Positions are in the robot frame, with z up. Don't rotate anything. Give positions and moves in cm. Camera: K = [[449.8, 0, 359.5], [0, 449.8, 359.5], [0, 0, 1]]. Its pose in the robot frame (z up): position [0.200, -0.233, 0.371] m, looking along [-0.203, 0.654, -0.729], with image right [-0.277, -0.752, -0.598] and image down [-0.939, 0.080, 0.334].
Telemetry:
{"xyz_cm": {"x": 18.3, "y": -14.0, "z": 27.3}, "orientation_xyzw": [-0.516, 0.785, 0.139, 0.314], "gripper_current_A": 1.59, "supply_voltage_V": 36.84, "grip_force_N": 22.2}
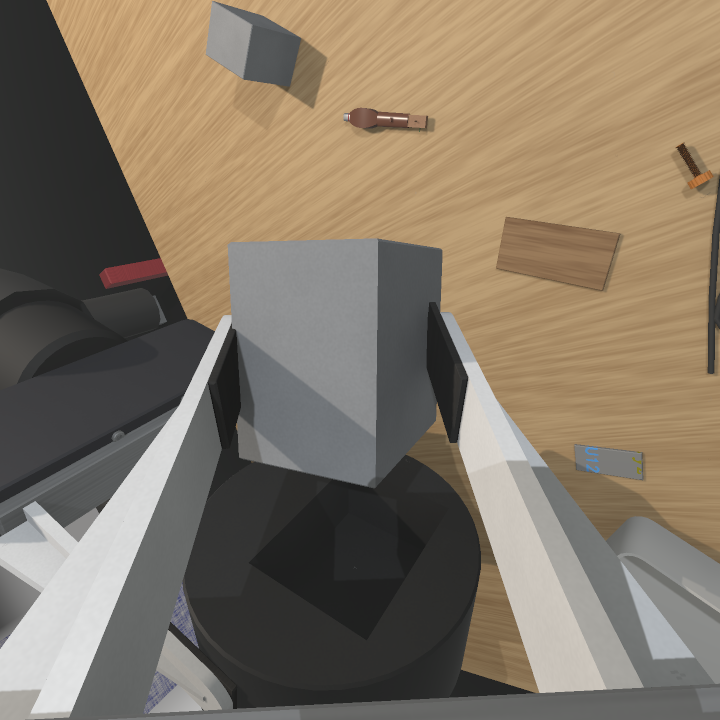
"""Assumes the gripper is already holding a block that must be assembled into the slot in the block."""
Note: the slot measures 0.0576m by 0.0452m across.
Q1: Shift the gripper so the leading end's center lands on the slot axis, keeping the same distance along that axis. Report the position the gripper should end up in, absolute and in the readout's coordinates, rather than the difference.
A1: {"x": 18.2, "y": -14.2, "z": 27.3}
